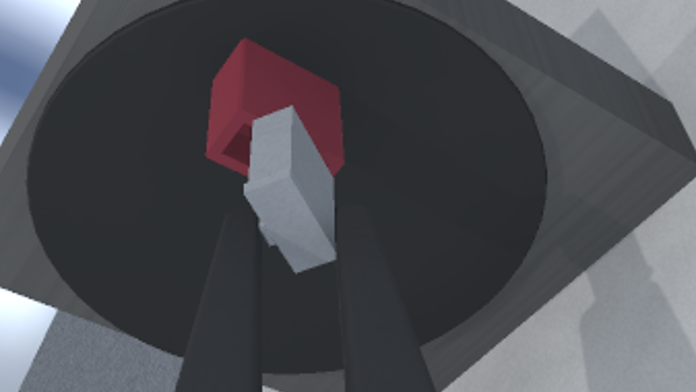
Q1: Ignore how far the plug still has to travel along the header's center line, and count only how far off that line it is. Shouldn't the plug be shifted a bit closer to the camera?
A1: No

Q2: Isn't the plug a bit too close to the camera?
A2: Yes

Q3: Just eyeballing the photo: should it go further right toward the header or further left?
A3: It should go further left.

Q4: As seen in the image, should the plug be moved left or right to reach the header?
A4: Left

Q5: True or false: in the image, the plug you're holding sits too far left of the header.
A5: False

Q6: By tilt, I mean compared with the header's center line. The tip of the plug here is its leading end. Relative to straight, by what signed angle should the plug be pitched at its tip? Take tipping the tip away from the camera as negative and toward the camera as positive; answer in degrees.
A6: +2°

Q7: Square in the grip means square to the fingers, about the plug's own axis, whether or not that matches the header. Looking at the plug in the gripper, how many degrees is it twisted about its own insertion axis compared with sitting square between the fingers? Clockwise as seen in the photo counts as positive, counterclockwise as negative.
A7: -24°

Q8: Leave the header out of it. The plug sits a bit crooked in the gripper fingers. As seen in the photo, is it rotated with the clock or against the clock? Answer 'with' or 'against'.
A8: against

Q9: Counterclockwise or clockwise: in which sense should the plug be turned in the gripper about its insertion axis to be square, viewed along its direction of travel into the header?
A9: Clockwise

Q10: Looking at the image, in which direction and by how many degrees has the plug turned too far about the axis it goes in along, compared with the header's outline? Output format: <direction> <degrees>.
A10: clockwise 32

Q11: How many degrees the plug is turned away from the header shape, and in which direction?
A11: 32° clockwise
